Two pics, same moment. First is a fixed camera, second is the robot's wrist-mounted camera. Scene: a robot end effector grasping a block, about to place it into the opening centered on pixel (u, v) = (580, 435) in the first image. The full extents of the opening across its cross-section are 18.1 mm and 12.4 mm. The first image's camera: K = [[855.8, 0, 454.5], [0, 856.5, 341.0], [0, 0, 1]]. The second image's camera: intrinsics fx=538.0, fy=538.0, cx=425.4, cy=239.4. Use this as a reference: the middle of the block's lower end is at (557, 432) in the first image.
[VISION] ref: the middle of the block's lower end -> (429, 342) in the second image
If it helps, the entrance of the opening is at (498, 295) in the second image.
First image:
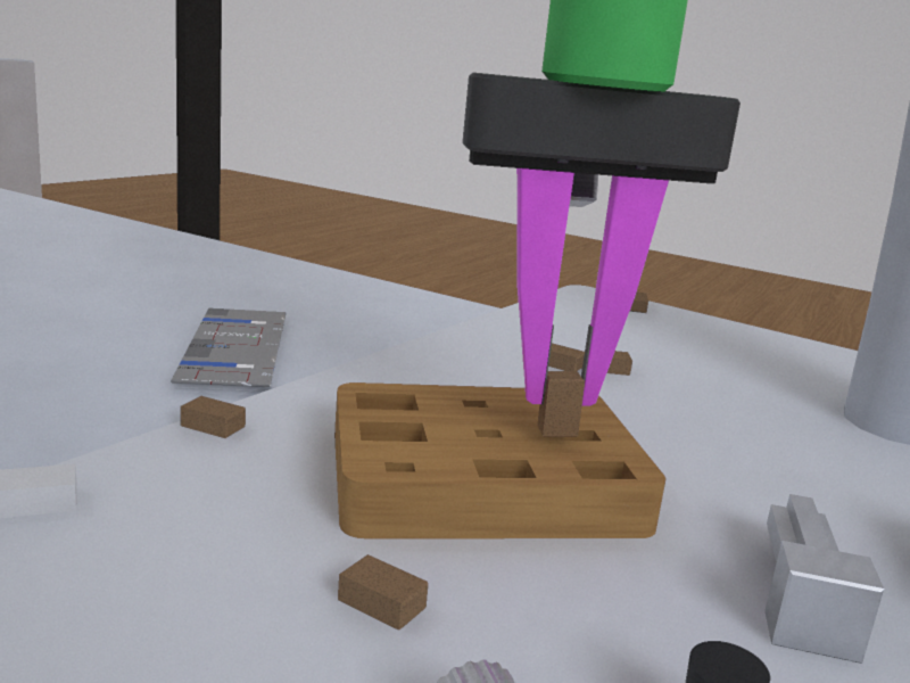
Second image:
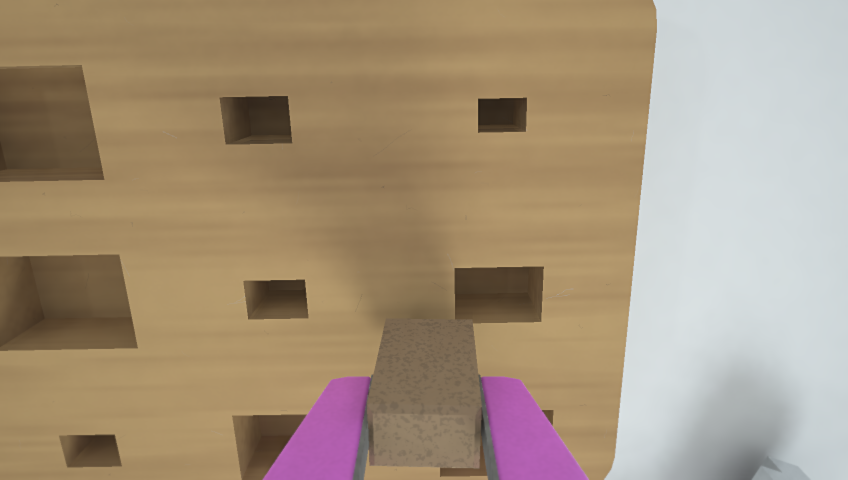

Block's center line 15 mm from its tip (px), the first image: (560, 403)
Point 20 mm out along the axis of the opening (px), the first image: (586, 397)
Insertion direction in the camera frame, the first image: [-0.09, 0.95, 0.31]
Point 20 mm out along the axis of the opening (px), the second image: (513, 341)
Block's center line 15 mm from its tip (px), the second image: (426, 384)
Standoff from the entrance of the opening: 5 mm
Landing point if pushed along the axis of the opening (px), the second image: (429, 331)
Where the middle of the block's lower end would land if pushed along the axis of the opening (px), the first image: (555, 441)

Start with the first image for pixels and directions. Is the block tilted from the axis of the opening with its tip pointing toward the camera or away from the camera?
Away

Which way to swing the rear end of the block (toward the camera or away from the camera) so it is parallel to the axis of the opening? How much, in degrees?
2.1° away

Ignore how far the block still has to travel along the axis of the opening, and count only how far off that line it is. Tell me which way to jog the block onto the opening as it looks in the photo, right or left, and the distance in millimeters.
Right, 11 millimeters

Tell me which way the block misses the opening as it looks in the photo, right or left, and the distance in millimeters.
Left, 11 millimeters

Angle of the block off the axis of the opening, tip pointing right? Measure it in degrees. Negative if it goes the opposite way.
+1.3

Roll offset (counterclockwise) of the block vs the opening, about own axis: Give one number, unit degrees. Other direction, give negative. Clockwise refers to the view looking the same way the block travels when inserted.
-1.2

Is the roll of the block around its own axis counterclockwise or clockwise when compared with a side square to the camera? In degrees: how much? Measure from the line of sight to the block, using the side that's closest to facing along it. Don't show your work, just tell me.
16.9° counterclockwise

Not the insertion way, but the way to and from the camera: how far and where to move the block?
12 mm farther from the camera

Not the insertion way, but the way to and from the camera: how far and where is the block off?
12 mm too close to the camera

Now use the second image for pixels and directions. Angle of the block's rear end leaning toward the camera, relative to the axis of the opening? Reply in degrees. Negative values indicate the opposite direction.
-1.2
